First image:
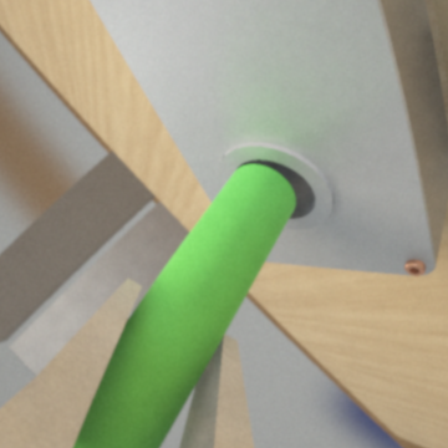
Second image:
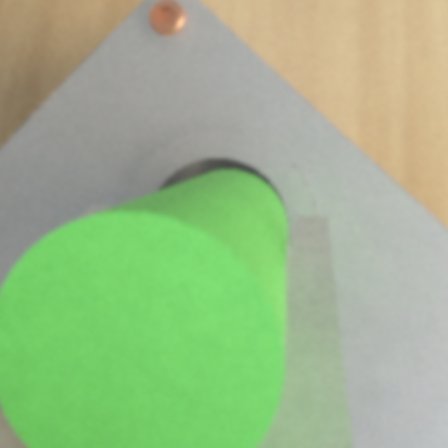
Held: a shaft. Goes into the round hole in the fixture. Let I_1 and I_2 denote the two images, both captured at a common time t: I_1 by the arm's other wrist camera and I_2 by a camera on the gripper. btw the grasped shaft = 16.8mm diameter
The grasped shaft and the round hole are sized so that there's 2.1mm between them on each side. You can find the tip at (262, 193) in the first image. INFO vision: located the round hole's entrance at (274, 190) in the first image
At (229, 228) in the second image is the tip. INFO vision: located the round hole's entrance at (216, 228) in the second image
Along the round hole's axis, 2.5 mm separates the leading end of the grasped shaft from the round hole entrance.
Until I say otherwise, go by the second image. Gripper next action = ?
Swing the shaft's back end 6 degrees left and 8 degrees up in the image, pivoting on its tip. Shift the shaft 2.3 mm left. Then slide it straight in.
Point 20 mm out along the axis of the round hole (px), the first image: (243, 257)
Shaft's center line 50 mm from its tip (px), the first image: (155, 362)
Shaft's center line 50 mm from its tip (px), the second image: (194, 275)
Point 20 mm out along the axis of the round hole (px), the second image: (186, 219)
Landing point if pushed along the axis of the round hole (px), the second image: (232, 229)
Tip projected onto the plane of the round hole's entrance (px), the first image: (266, 185)
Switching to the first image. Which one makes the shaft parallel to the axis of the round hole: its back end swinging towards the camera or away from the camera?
Away
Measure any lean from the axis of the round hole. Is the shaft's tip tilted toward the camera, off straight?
No.
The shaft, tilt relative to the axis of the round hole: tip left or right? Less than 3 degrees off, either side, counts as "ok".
Right
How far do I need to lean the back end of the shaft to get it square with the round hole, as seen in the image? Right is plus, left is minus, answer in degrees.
5°
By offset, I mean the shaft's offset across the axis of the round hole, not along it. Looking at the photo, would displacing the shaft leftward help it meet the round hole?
No
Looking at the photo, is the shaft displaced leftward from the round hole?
Yes
